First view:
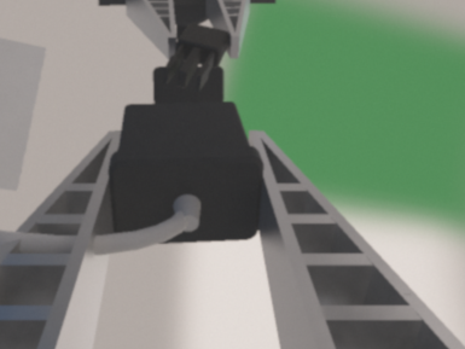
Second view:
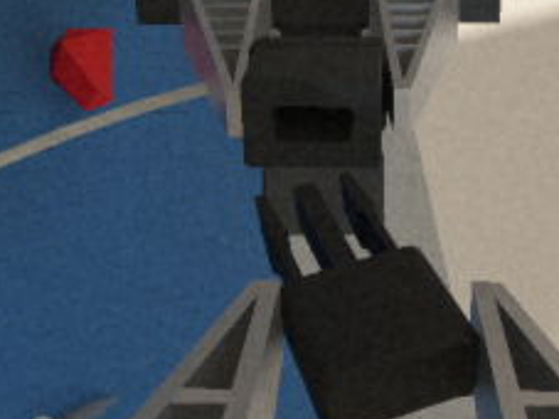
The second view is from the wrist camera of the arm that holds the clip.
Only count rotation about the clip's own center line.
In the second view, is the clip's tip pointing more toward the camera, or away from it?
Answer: Away

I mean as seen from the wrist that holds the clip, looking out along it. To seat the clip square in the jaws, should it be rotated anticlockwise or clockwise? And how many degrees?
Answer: Clockwise, 6°

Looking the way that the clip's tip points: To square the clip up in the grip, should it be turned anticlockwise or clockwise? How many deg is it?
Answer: Clockwise, 6°

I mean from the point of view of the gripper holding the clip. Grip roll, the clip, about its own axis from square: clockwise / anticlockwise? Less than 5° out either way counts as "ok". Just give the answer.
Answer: Anticlockwise

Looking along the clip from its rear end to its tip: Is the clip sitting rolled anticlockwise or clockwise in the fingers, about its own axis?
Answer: Anticlockwise
